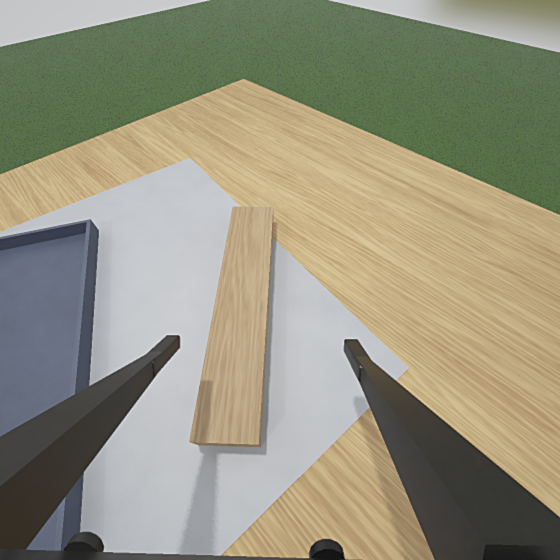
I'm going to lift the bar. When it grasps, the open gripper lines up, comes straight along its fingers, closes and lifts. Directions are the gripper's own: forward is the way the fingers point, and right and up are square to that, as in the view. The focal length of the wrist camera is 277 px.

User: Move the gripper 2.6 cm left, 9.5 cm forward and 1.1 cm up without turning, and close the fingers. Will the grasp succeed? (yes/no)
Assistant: yes

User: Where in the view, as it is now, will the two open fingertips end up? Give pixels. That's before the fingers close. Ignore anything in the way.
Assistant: (189, 283) and (289, 286)

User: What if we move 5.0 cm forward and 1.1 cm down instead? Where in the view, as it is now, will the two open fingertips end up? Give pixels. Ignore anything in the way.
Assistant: (207, 327) and (327, 330)

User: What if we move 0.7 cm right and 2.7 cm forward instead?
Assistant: (208, 324) and (346, 327)

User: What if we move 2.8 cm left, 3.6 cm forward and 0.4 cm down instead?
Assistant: (158, 324) and (287, 327)

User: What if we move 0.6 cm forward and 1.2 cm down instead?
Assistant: (185, 358) and (339, 362)
